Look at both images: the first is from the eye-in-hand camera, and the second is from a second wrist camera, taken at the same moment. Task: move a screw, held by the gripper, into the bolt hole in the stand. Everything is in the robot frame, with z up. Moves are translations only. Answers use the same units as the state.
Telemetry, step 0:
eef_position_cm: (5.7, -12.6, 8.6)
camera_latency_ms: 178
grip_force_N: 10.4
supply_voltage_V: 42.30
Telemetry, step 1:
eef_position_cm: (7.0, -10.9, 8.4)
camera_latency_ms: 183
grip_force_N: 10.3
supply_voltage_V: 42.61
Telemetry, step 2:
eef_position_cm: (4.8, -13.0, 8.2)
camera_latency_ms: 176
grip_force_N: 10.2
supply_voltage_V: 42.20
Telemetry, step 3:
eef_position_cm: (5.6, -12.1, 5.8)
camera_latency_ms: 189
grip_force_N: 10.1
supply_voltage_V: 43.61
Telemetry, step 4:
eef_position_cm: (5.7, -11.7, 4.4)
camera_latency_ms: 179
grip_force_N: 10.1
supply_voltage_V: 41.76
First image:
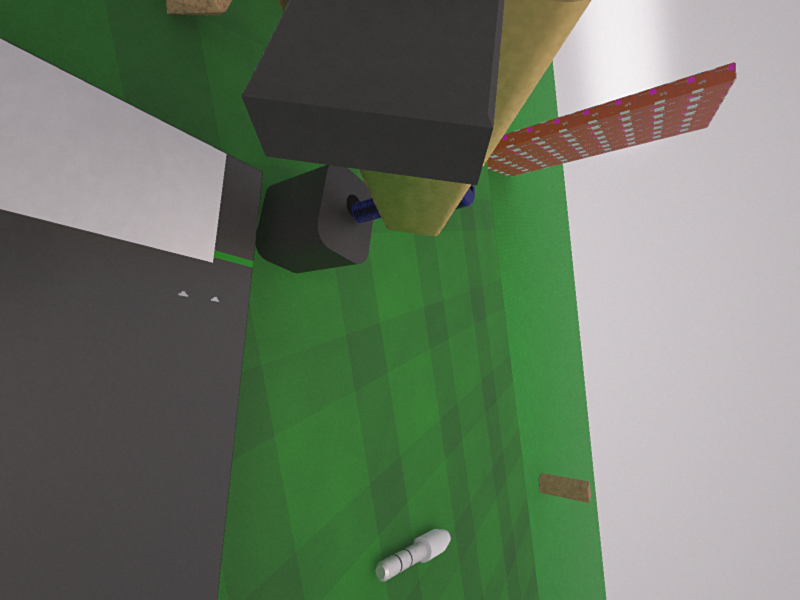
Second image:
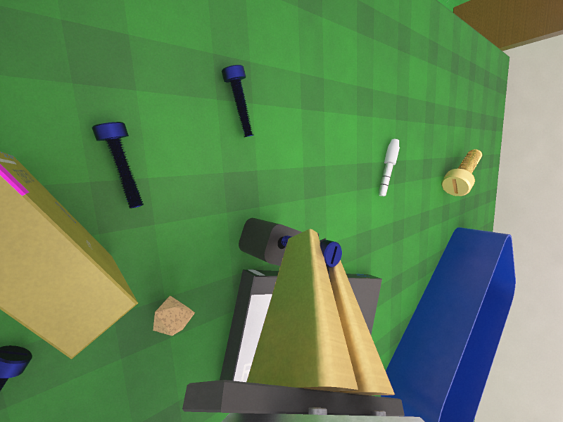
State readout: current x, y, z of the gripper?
(5.7, -11.7, 4.4)
